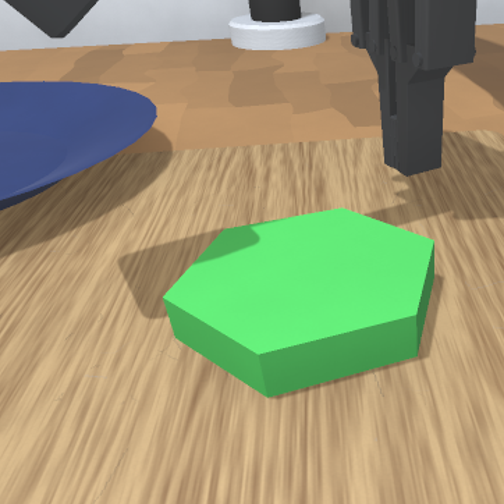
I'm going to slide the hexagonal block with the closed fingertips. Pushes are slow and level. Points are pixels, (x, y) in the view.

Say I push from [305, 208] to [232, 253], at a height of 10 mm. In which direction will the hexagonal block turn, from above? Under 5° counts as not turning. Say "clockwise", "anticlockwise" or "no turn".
anticlockwise
